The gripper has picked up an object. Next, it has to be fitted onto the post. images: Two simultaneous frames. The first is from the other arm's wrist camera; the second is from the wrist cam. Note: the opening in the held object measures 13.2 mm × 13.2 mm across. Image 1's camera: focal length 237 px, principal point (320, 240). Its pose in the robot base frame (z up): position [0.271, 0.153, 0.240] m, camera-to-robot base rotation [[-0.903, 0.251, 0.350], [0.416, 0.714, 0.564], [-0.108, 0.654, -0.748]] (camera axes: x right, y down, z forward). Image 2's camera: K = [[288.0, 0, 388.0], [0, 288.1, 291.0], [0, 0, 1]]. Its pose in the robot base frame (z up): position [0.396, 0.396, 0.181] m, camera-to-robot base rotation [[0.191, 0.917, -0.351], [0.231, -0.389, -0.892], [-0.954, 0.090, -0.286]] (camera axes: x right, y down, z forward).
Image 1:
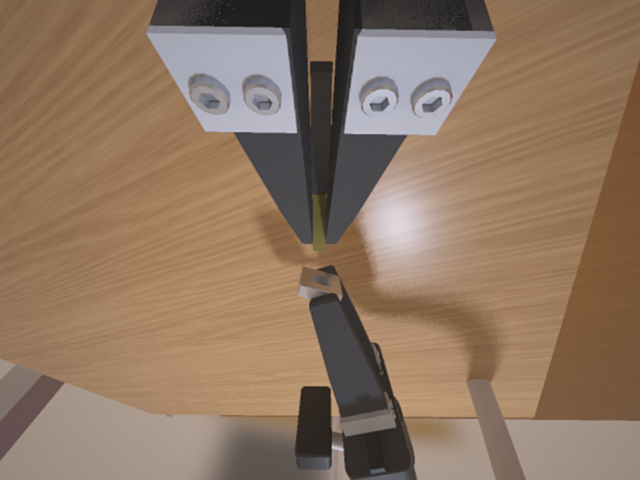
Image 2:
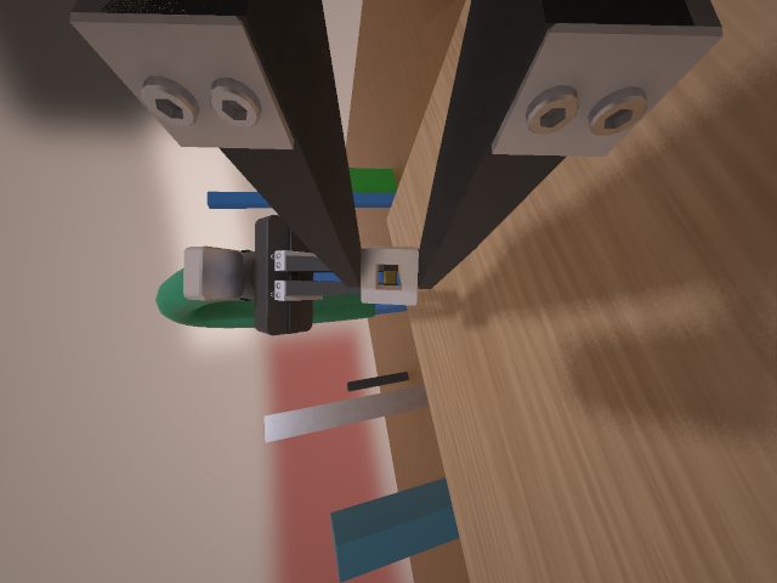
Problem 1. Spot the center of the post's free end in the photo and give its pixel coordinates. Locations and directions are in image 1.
(319, 249)

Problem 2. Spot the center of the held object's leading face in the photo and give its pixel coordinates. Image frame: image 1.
(321, 279)

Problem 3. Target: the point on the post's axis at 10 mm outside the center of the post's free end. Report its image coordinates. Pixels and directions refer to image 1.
(318, 262)

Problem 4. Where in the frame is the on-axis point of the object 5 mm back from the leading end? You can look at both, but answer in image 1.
(319, 286)

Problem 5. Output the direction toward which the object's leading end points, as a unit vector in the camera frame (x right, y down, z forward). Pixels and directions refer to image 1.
[0.30, -0.91, -0.29]

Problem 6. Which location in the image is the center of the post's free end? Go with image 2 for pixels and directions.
(390, 277)

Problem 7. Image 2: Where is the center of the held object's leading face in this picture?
(390, 273)

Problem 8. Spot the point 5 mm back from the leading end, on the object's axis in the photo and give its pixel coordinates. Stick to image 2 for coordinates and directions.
(389, 275)

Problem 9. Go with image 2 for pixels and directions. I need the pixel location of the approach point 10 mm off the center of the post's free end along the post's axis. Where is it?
(390, 277)

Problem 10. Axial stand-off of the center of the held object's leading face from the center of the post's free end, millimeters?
23.8 mm

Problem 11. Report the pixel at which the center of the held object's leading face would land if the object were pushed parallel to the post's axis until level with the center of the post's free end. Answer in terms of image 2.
(390, 274)

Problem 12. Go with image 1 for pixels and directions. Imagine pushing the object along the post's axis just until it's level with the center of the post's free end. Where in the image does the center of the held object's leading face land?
(321, 248)

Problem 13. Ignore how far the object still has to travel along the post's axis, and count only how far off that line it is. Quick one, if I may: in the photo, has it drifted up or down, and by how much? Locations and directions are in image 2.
Up, 1.8 mm

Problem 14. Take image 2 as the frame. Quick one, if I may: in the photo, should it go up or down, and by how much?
Down, 1.8 mm

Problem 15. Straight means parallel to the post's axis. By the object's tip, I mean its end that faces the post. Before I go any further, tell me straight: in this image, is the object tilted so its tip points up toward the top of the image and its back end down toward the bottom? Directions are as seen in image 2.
Yes

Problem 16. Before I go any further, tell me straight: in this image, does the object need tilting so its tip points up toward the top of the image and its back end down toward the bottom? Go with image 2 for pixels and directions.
No

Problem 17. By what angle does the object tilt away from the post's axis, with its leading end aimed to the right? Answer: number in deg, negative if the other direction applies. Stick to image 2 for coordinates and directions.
6.3

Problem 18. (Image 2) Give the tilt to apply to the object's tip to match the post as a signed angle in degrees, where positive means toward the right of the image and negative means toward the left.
-6.3°

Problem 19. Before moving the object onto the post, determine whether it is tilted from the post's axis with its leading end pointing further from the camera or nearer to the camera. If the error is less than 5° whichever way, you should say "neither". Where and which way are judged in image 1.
Further

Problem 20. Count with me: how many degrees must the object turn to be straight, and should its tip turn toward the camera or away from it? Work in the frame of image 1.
6.3 degrees, toward the camera.
